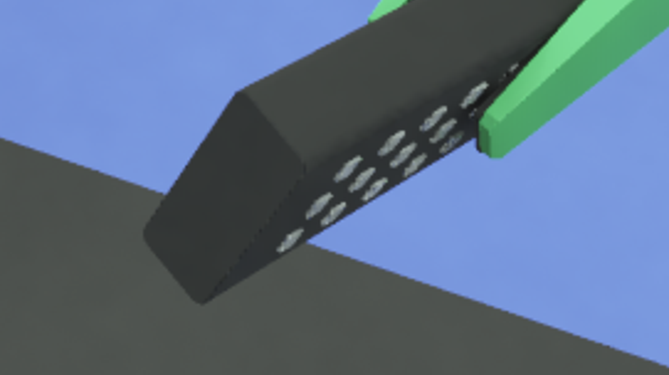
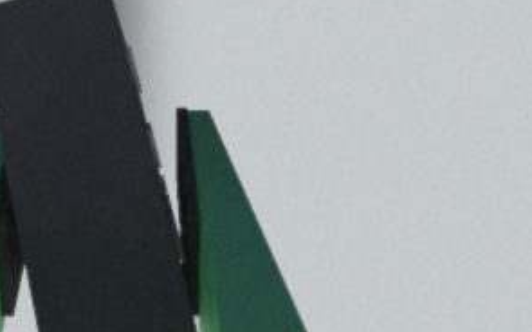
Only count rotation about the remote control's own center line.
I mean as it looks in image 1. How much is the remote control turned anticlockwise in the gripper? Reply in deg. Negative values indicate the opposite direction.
-14
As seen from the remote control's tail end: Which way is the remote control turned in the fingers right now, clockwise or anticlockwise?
anticlockwise
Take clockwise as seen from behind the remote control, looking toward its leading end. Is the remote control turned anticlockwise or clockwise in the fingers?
anticlockwise
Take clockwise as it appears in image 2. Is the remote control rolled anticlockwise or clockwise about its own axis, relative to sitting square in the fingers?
anticlockwise
